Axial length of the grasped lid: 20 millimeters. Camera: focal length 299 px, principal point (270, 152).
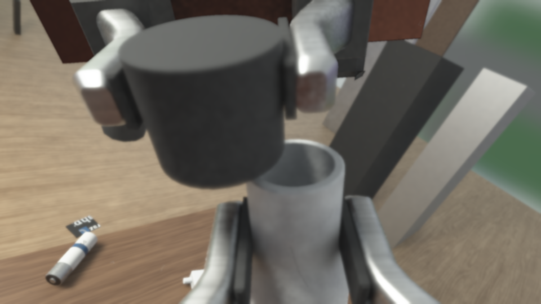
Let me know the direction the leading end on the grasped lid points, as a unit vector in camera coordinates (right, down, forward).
[0.05, 0.78, 0.63]
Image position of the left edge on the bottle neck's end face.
(243, 166)
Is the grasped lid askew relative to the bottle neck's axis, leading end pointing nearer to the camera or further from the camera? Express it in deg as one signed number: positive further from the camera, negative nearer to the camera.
+8
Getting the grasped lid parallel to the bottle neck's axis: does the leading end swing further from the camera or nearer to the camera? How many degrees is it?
8° nearer
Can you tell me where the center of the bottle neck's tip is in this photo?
(293, 162)
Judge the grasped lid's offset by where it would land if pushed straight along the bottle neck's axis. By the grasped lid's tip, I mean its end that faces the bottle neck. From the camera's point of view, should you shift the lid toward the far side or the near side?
The near side
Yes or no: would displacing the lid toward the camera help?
Yes
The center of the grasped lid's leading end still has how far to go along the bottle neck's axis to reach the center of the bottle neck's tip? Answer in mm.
4 mm
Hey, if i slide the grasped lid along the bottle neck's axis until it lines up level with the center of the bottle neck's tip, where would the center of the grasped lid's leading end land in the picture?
(225, 161)
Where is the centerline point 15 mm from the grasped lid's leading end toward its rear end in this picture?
(208, 71)
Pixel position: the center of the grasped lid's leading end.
(223, 145)
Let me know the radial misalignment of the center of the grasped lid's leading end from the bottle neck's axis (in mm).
13
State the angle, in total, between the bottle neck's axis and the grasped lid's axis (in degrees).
8
